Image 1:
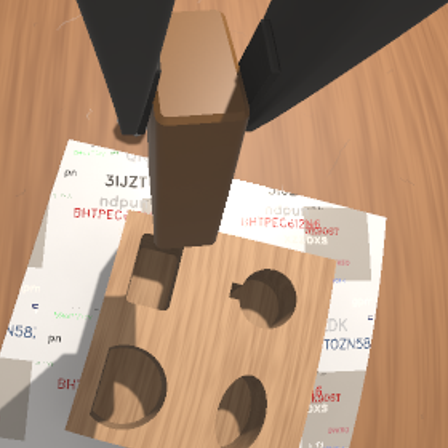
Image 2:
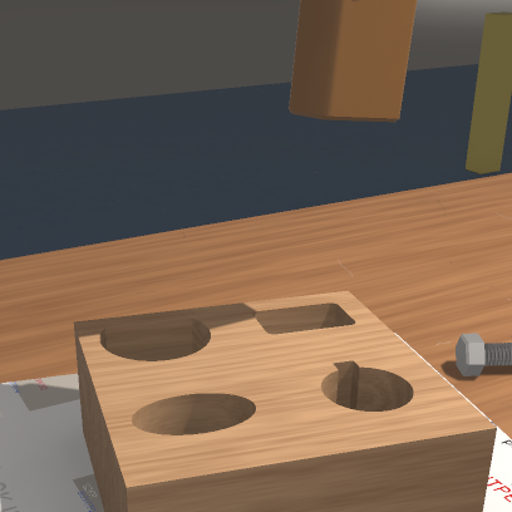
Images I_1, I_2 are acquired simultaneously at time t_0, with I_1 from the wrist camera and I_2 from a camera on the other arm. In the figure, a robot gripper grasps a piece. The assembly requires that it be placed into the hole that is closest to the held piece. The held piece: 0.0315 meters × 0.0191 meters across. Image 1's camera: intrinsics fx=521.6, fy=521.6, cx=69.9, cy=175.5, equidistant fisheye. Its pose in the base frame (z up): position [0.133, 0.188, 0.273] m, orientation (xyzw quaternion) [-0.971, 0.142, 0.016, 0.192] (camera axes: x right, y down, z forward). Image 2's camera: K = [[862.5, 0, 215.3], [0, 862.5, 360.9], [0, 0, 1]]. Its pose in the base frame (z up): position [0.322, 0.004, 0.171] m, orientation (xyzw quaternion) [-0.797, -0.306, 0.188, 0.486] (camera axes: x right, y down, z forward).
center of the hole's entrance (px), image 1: (155, 271)
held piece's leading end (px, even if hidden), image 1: (181, 202)
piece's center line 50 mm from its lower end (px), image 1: (189, 108)
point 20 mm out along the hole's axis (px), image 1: (158, 261)
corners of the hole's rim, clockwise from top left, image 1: (142, 231), (185, 242), (168, 312), (124, 300)
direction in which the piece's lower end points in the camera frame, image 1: [0.14, 0.49, 0.86]
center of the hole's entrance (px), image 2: (303, 318)
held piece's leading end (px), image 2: (343, 118)
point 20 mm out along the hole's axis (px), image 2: (306, 263)
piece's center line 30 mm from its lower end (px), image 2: (357, 14)
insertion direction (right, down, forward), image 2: [0.00, 0.89, 0.46]
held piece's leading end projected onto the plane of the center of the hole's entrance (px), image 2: (331, 316)
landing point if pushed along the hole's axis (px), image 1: (163, 251)
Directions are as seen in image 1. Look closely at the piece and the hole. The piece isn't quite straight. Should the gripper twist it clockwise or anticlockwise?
clockwise
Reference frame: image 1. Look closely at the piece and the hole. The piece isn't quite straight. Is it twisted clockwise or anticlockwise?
anticlockwise
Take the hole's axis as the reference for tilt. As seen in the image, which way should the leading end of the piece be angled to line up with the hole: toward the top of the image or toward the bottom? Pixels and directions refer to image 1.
top
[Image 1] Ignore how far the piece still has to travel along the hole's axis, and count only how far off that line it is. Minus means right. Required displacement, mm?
3.9 mm
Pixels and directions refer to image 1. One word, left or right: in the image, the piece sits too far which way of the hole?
right
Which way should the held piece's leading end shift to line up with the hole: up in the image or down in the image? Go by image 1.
down
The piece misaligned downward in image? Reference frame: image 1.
No
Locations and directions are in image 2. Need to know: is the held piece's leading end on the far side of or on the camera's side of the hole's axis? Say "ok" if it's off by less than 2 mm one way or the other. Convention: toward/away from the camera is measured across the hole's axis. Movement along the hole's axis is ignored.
far side
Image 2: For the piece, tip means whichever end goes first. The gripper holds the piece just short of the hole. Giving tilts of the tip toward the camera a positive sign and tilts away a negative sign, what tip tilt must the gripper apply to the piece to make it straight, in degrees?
-8°
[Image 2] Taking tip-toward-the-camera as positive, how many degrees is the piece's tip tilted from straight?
8 degrees
